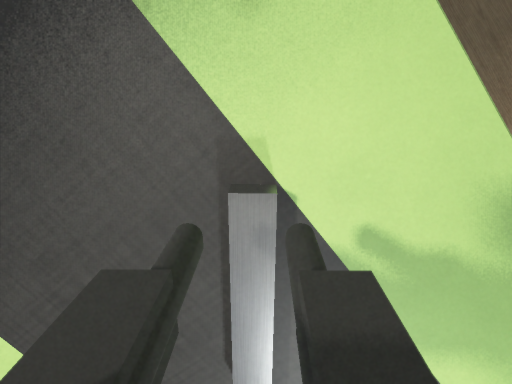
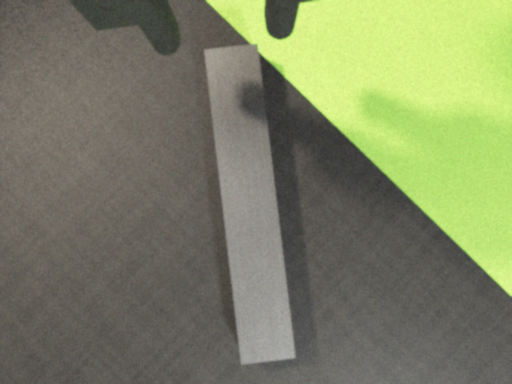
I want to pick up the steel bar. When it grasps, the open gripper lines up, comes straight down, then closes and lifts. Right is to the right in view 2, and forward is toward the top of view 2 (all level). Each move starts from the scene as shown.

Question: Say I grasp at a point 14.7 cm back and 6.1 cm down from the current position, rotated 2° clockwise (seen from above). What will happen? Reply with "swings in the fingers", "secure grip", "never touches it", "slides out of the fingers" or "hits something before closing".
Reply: hits something before closing

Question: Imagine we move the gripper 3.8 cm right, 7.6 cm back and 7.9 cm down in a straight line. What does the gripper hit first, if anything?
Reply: The steel bar

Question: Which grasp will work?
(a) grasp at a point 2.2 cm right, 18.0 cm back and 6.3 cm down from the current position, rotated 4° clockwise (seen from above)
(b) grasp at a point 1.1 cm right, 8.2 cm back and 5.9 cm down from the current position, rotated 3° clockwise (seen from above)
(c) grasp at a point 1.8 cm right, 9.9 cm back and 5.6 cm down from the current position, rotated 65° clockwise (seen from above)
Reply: (b)

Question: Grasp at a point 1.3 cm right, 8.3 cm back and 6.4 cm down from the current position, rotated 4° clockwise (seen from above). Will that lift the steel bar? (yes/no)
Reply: yes

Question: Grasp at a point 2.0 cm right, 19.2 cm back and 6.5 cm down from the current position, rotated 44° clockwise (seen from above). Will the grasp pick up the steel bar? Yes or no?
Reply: No
